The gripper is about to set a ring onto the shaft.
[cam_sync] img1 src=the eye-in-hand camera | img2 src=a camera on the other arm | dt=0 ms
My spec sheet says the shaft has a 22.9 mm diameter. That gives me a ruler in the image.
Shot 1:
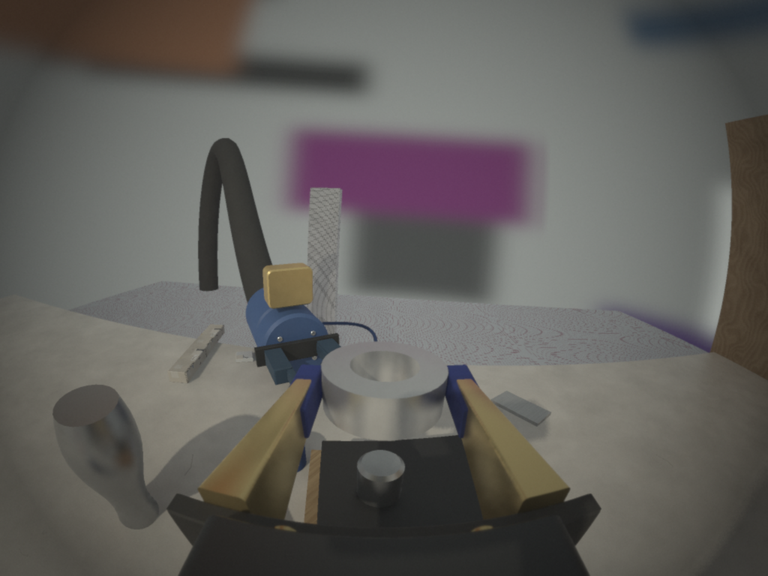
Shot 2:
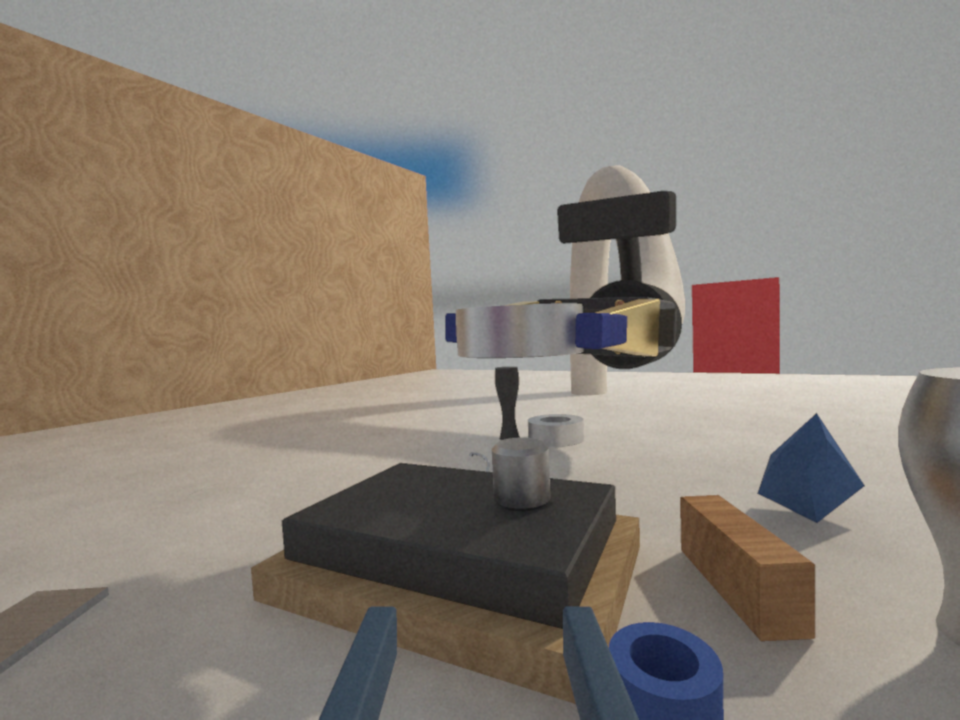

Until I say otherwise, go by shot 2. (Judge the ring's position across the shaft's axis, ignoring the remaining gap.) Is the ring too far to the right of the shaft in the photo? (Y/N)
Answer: Y

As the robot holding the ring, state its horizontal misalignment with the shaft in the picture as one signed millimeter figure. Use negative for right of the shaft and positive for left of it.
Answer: -2 mm
